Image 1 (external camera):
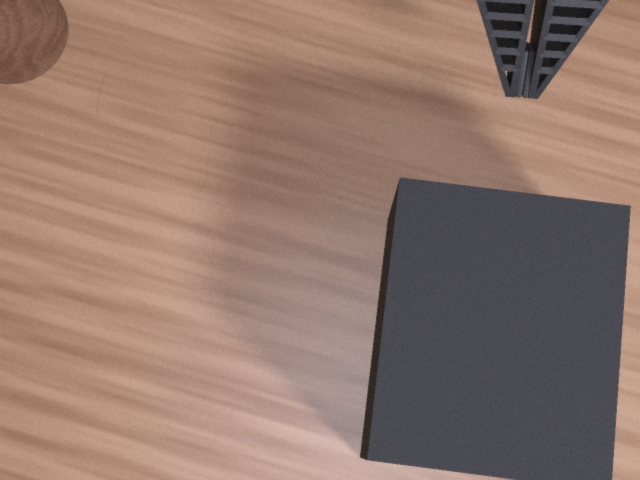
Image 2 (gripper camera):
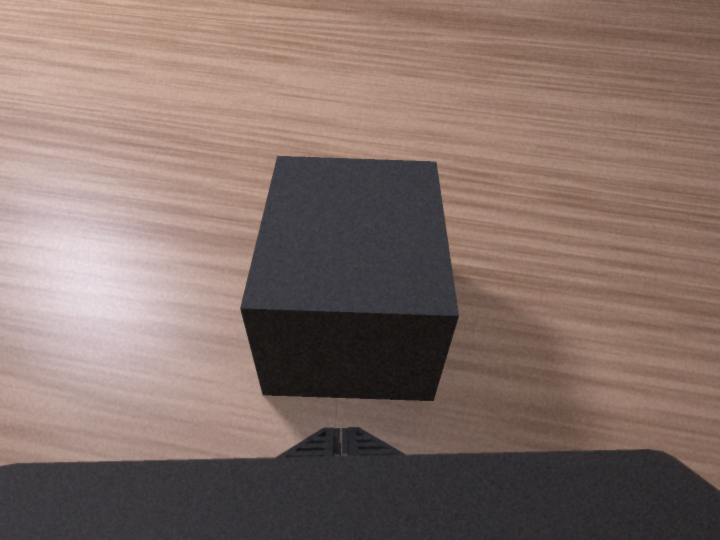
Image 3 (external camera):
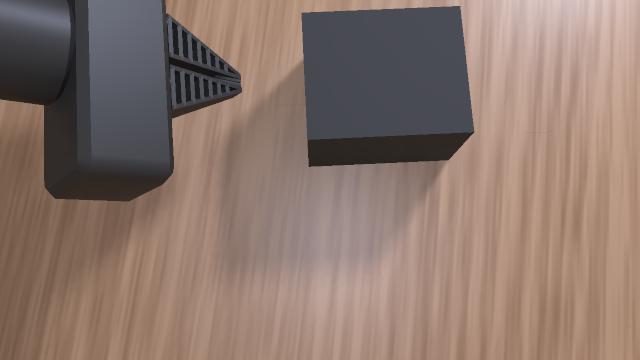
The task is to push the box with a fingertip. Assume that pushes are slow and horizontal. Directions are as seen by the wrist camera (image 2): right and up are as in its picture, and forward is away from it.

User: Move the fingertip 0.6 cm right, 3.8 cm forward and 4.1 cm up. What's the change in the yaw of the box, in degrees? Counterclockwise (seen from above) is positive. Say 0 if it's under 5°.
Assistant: 0
